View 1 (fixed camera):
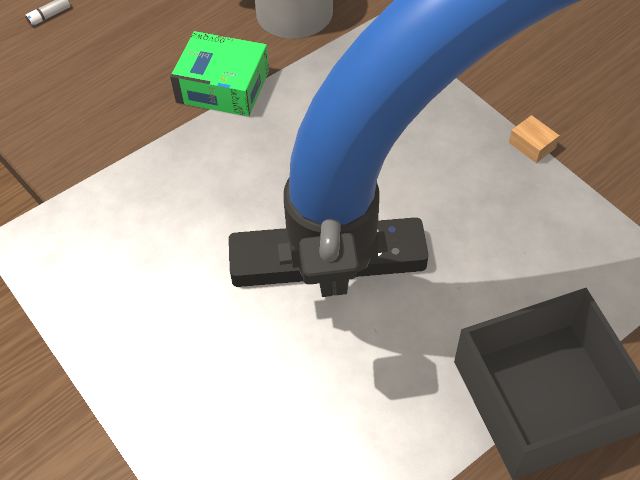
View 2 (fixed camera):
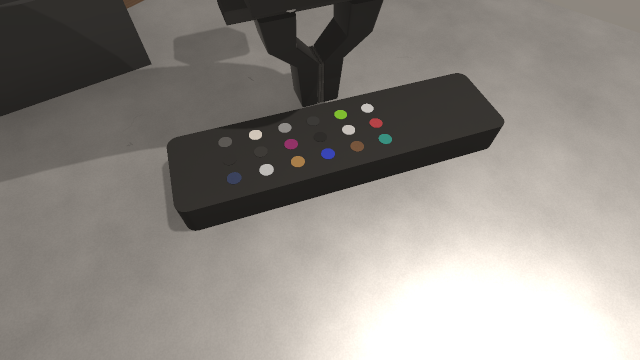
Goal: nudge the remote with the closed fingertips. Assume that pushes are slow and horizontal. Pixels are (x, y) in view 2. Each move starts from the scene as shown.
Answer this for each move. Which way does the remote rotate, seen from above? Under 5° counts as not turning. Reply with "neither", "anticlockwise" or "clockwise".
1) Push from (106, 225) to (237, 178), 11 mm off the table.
neither
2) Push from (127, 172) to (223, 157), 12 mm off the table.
neither
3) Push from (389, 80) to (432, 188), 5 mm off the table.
clockwise
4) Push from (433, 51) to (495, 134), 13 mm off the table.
clockwise
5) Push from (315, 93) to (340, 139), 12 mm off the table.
neither
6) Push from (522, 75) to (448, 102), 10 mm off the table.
neither
